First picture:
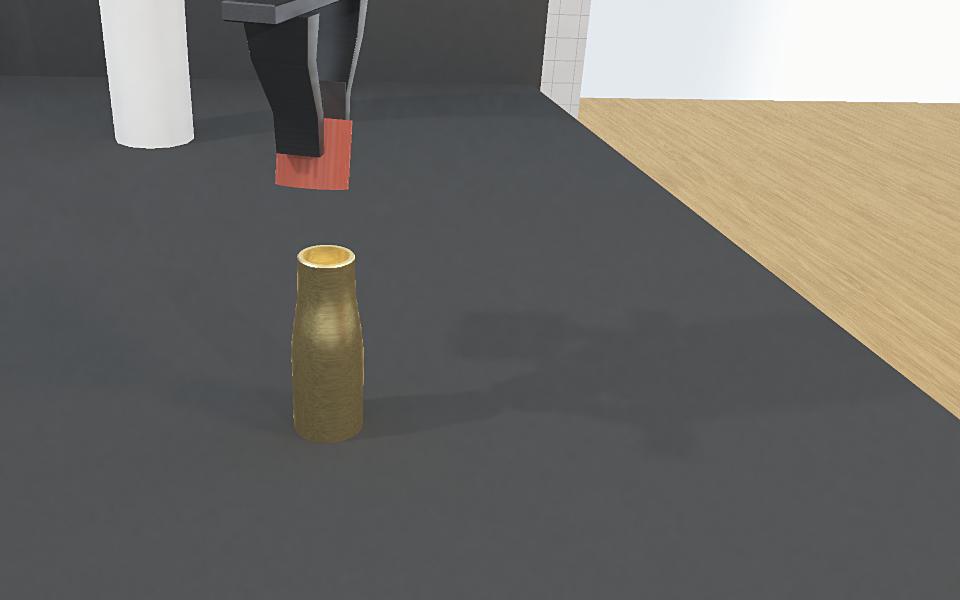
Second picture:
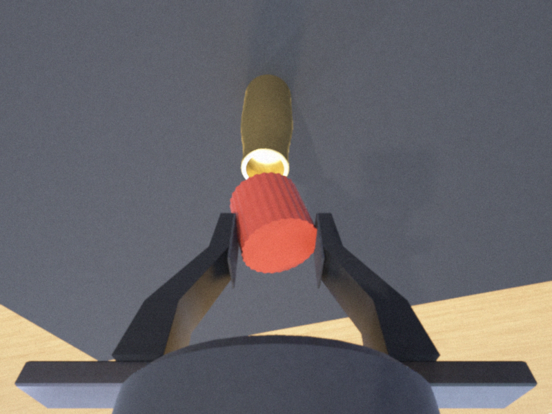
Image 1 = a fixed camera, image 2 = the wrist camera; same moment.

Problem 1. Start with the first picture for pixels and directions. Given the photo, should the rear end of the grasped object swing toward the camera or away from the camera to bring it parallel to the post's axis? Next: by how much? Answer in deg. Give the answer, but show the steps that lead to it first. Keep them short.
Leading end at [312, 185]
10 mm back along its center line: [313, 161]
If it were straight, that would be at [311, 162]
The difference has a component of 1.8 px away from the camera
At about 0.73 px/mm, that's 1.8 / 0.73 = 2.5 mm
Its rear end leans asin(2.5 / 10) = 14° that way, so its leading end points toward the camera
=> toward, 14°
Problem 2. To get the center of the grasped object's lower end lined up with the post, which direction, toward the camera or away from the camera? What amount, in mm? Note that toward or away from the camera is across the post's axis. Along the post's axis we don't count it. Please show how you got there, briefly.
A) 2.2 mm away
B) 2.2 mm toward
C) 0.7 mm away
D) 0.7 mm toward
The first picture: leading end at [312, 185], post at [326, 255]
The second picture: leading end at [264, 200], post at [265, 169]
Let g be the gap along the axis, d the offset away from the first picture's camera, and s the offset to the right in the first picture
s ≈ -5.2 mm
In the first picture it looks 28.1 mm out along the axis: 0.92 g + 0.39 d = 28.1
In the second picture it looks 0.2 mm across the axis (right is positive): 0.93 d + 0.36 s = 0.2
Solving: g = 29.6 mm, d = 2.2 mm
=> B
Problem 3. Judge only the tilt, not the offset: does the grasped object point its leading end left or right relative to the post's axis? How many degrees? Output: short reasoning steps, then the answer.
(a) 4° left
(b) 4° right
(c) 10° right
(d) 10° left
Leading end at [312, 185]
10 mm back along its center line: [313, 161]
If it were straight, that would be at [311, 162]
The difference has a component of 1.8 px right
At about 2.54 px/mm, that's 1.8 / 2.54 = 0.7 mm
Its rear end leans asin(0.7 / 10) = 4° that way, so its leading end points left
=> a
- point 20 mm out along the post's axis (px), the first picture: [325, 210]
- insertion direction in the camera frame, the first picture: [-0.06, 0.90, 0.43]
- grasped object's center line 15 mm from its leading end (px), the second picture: [272, 224]
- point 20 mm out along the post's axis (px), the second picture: [264, 195]
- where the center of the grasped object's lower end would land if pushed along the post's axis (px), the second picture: [265, 160]
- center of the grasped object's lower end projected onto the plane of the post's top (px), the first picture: [313, 253]
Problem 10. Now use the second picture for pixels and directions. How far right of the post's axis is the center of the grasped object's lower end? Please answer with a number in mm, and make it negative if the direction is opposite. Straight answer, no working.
0.2
